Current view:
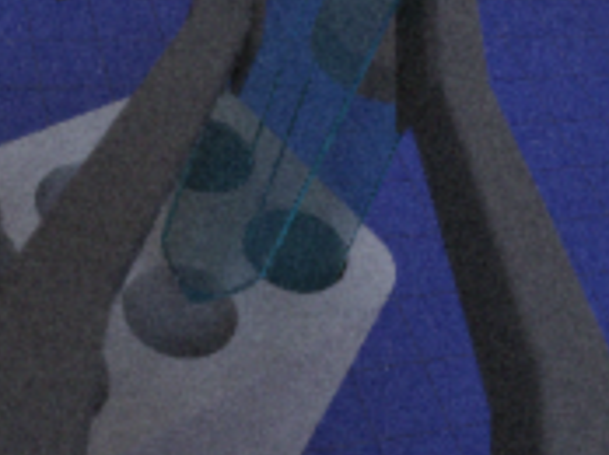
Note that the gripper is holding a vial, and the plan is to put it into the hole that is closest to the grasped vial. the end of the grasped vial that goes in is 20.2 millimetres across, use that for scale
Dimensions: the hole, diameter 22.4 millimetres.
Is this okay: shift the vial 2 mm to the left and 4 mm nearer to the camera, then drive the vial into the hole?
No. Tilt the vial's tail end 8 degrees further from the camera, pivoting on its lower end. Then make that move, and push it straight in.
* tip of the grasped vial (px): [196, 293]
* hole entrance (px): [180, 310]
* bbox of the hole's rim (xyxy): [122, 264, 237, 358]
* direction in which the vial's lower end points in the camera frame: [-0.24, 0.71, 0.67]
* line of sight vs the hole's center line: 37 degrees
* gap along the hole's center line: 1 mm
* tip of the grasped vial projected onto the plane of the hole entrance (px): [194, 297]
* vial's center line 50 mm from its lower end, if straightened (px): [258, 112]
